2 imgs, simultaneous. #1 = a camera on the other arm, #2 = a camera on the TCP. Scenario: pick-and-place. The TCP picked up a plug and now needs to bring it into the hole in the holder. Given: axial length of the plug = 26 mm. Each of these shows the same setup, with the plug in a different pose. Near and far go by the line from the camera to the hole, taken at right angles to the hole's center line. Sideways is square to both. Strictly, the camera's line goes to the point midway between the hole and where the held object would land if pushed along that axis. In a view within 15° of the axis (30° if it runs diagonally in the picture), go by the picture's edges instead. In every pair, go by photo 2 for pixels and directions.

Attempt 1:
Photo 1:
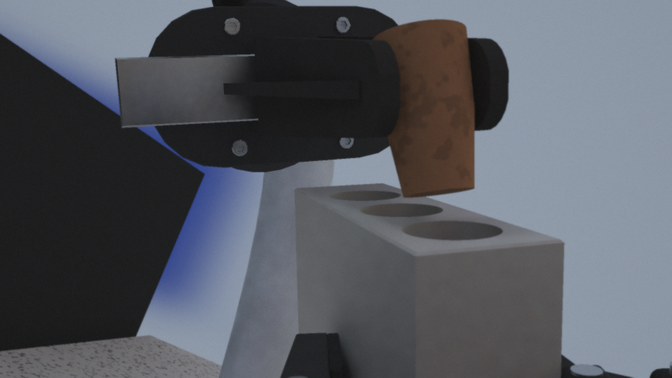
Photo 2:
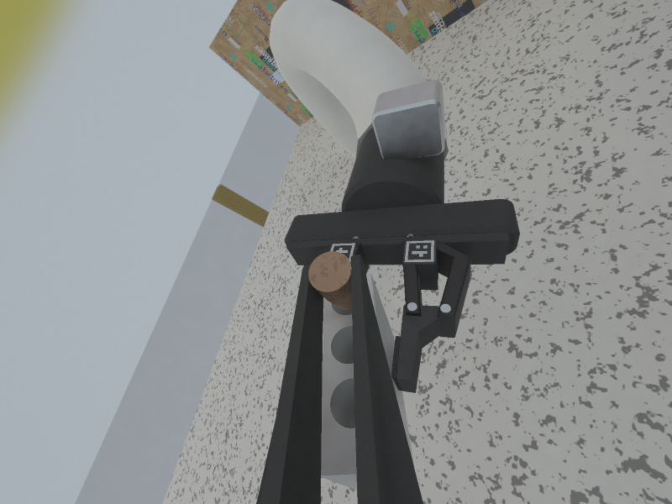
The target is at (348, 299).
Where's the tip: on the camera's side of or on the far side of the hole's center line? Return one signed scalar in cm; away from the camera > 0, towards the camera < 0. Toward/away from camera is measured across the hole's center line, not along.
-0.27
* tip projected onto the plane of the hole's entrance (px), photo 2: (350, 304)
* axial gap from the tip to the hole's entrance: 0.56 cm

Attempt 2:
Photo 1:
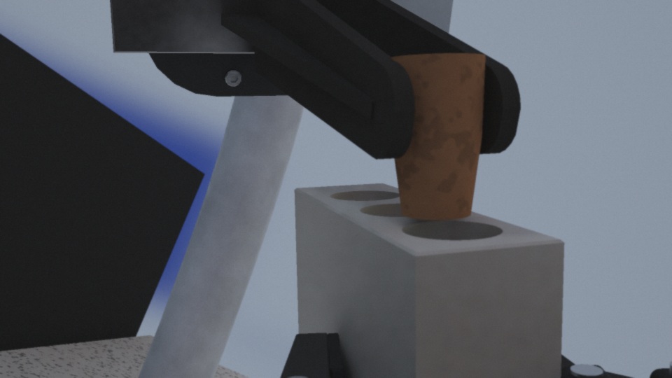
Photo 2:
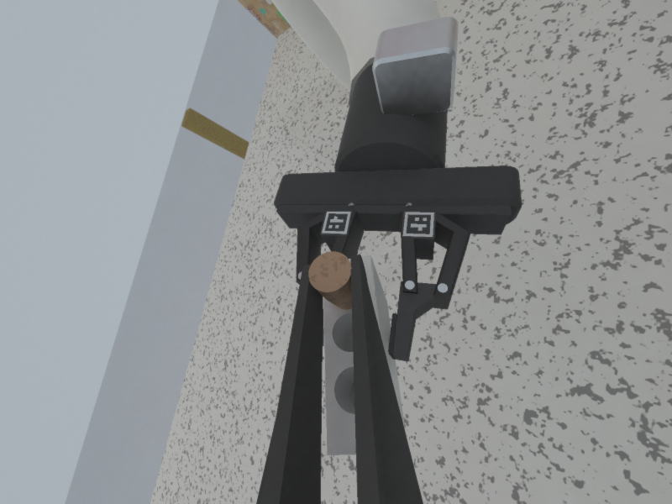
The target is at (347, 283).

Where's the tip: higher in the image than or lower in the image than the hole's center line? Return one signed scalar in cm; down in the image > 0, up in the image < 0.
+0.65
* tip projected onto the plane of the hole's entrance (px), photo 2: (347, 297)
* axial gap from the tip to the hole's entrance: 0.15 cm

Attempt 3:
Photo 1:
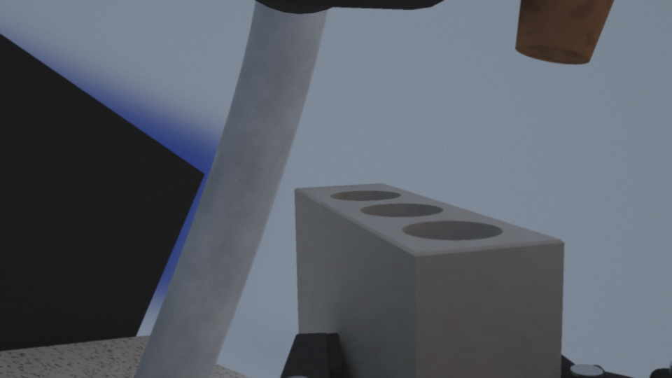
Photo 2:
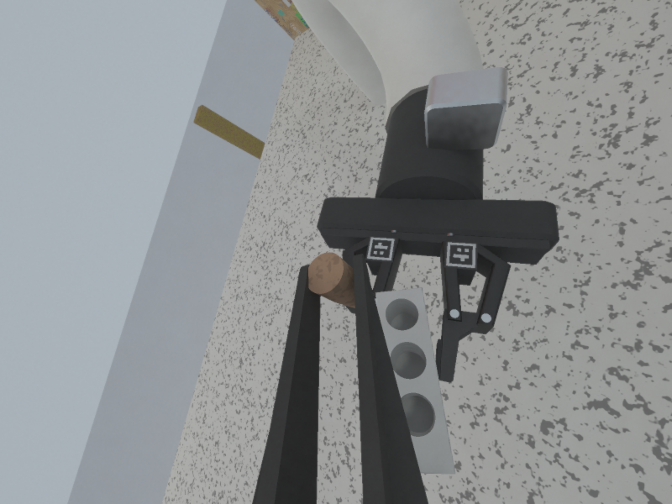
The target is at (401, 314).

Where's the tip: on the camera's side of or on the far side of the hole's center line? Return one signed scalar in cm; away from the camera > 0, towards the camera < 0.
+0.65
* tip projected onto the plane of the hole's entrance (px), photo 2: (368, 313)
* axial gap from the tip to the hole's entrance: 2.70 cm
